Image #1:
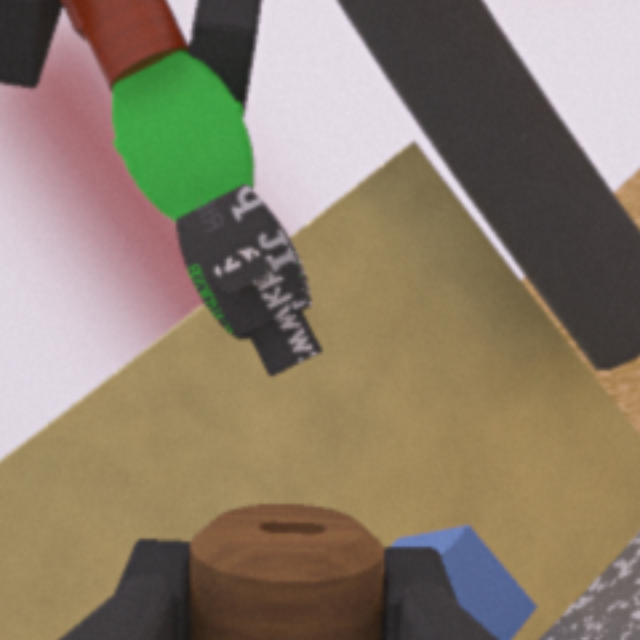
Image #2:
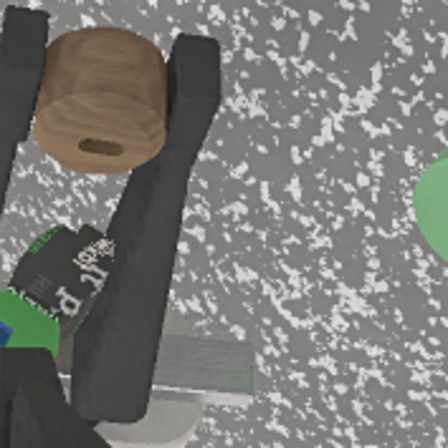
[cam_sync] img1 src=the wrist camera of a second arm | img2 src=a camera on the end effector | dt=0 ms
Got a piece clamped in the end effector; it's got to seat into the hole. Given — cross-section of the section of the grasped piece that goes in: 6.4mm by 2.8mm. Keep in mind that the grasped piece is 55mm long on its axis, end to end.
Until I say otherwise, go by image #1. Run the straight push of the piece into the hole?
Not yet. Tilt the piece's rear end 29° right and 15° closer to the camera, pivoting on its tip. Turn it 3° counterclockwise, as seen from its rear end. Move the piece 0.0019 m closer to the camera. Then slide it straight in.
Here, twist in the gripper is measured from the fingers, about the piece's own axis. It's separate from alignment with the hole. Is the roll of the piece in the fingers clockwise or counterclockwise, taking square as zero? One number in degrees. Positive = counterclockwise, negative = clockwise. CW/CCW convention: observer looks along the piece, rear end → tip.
-12
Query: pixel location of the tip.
(296, 364)
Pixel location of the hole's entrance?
(292, 528)
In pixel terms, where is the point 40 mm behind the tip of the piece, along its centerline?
(138, 43)
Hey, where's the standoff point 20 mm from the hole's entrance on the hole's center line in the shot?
(296, 349)
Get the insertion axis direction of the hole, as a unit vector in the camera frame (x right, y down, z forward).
[-0.04, 1.00, -0.08]
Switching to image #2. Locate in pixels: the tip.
(98, 237)
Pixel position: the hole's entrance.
(101, 147)
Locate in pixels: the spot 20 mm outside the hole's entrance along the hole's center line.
(94, 256)
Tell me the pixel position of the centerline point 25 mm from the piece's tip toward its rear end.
(7, 337)
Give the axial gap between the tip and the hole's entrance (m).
0.0179 m
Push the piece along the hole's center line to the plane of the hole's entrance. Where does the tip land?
(104, 140)
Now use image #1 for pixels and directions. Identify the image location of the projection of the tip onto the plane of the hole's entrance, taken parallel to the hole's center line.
(292, 522)
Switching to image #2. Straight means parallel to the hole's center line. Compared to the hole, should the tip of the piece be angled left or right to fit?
Left.
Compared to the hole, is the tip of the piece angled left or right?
Right.
